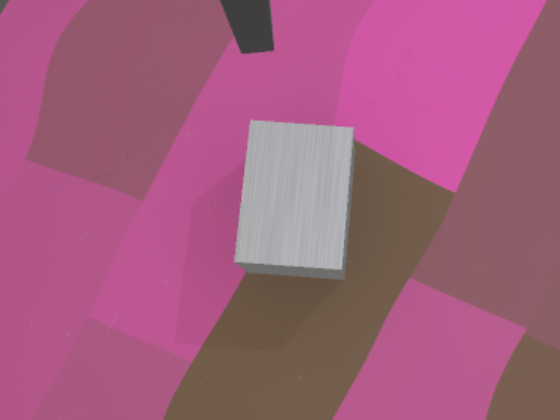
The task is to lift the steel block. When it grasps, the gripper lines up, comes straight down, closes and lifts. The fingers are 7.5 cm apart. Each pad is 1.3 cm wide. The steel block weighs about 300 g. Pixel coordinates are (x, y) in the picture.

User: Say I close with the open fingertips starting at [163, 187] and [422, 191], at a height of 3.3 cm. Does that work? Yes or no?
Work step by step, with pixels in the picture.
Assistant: Way in: clear.
Between the pads: nothing. They close 0.5 cm short of it.
Answer: No
